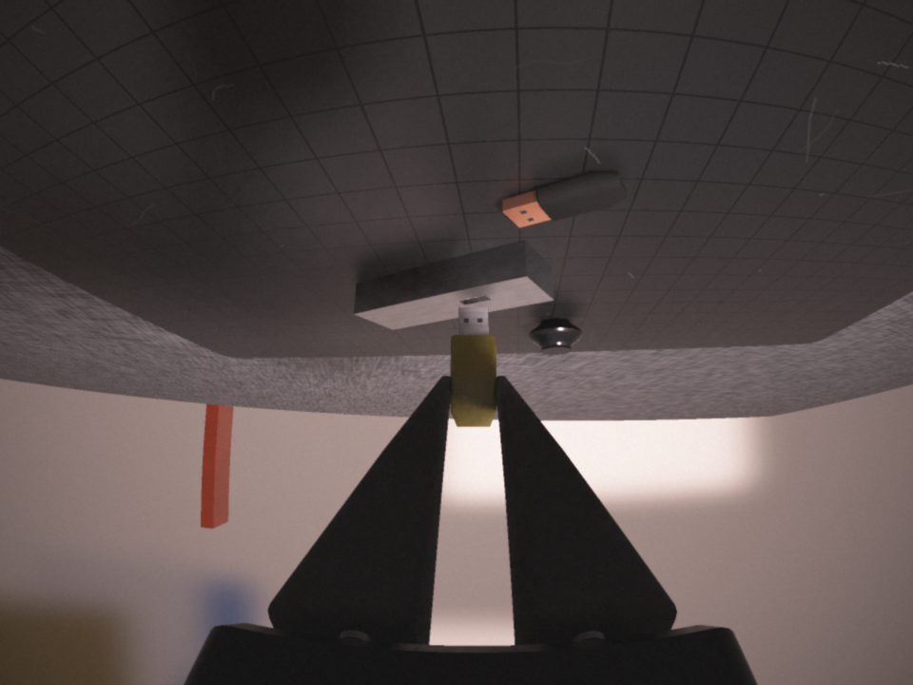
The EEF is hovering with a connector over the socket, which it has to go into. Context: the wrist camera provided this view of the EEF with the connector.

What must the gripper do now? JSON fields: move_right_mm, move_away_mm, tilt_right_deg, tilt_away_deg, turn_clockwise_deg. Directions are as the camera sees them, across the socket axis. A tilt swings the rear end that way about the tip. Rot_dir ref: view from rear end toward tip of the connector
{"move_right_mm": 0.7, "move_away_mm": -0.2, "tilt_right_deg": 0, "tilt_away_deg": 0, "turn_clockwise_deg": -29}
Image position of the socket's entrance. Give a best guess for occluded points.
(474, 300)
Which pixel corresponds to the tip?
(473, 308)
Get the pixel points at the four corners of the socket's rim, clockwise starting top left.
(458, 301), (485, 295), (491, 299), (464, 305)
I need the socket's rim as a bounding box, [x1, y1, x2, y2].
[458, 295, 491, 305]
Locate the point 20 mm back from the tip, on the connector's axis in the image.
(473, 357)
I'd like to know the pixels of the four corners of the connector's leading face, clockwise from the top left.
(458, 306), (488, 306), (488, 310), (458, 310)
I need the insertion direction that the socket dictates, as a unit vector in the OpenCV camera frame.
[0.01, -0.96, 0.27]
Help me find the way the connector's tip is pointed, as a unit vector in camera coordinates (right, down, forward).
[0.01, -0.96, 0.27]
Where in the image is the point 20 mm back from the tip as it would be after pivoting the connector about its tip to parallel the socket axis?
(473, 357)
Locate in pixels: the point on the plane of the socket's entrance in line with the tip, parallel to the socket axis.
(473, 300)
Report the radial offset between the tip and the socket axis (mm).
1
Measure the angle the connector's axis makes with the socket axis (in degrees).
0
